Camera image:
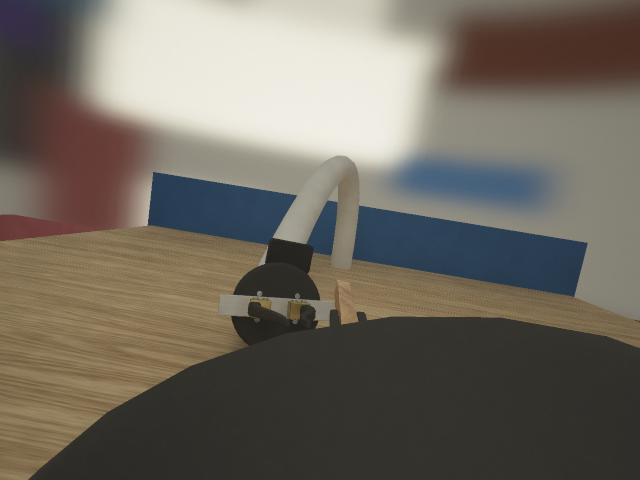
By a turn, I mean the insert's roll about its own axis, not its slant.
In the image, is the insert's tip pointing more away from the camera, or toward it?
Away
